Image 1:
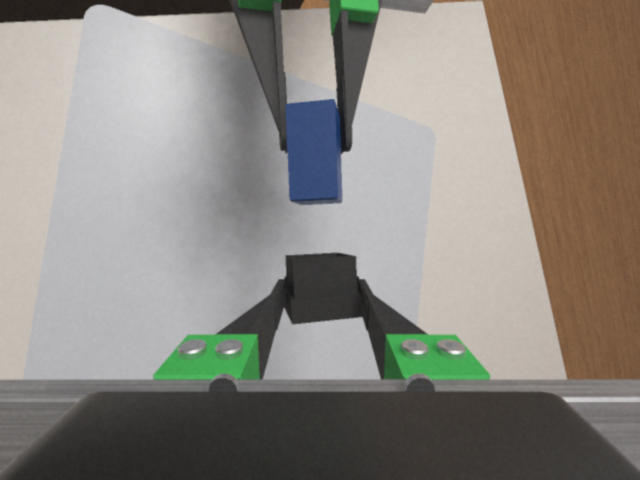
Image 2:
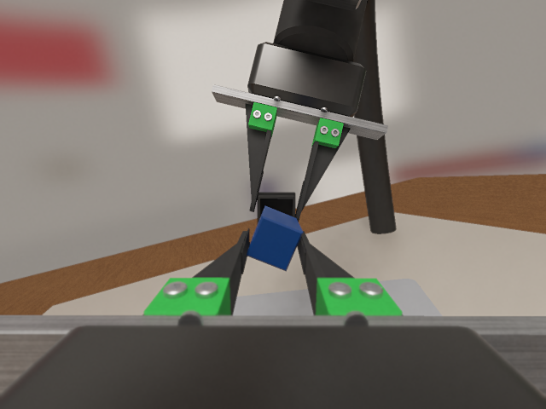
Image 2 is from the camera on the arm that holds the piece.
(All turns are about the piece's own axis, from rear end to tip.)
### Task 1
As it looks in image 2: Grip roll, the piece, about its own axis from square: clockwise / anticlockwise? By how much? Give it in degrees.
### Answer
22° clockwise
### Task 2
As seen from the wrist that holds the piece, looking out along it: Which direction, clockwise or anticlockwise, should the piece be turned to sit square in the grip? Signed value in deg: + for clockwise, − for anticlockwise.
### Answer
-22
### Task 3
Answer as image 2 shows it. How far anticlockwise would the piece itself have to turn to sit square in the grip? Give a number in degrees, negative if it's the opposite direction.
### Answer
+22
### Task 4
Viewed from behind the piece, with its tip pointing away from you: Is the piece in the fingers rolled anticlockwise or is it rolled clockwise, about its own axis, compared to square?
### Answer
clockwise
